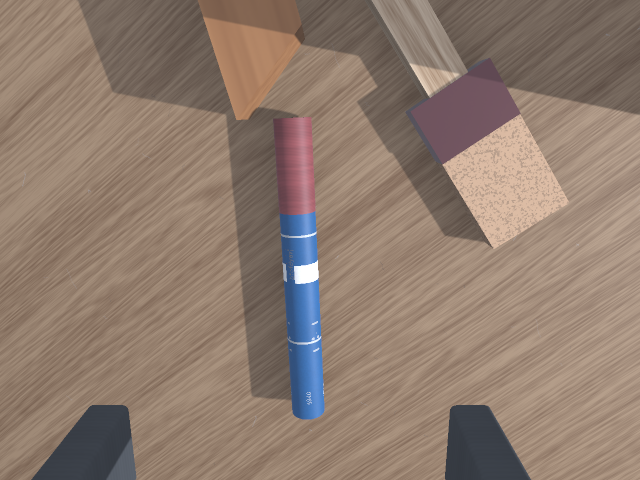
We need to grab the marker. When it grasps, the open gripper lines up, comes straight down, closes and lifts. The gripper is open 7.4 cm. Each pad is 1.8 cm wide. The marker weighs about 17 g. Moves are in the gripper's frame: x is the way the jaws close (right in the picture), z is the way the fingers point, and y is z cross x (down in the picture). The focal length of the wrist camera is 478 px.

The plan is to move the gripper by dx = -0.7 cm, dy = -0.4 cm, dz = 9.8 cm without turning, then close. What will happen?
The fingers miss it, and close on air.

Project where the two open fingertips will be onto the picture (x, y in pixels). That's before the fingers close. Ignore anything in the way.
(203, 285) and (374, 285)

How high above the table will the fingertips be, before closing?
2.1 cm
